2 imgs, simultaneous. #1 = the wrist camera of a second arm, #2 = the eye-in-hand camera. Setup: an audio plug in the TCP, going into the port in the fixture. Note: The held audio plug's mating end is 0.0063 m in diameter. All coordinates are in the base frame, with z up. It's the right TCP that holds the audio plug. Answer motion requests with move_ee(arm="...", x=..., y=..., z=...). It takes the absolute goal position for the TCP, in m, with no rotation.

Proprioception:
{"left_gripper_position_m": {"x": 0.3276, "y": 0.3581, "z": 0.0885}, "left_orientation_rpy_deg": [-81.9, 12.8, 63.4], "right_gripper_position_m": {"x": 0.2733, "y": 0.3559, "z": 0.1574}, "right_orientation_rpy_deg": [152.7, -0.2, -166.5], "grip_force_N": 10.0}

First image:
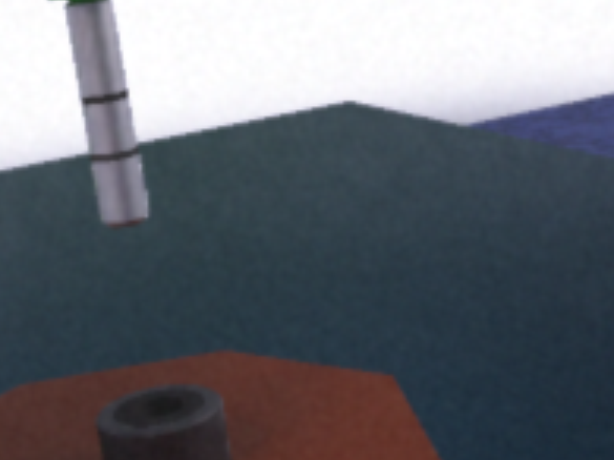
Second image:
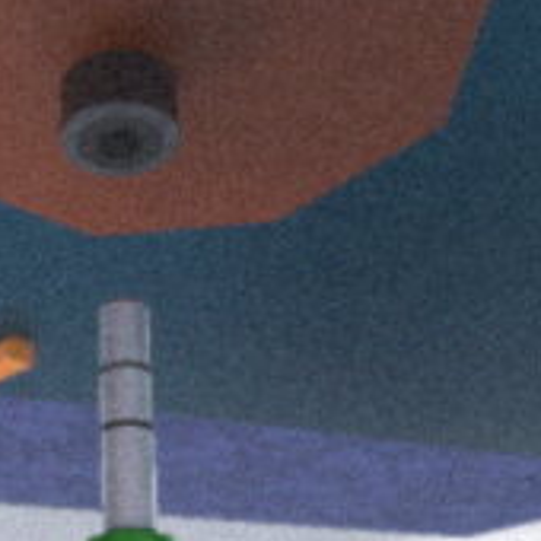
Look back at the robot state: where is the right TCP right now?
{"x": 0.2733, "y": 0.3559, "z": 0.1574}
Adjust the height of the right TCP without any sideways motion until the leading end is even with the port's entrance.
move_ee(arm="right", x=0.2733, y=0.3559, z=0.1312)
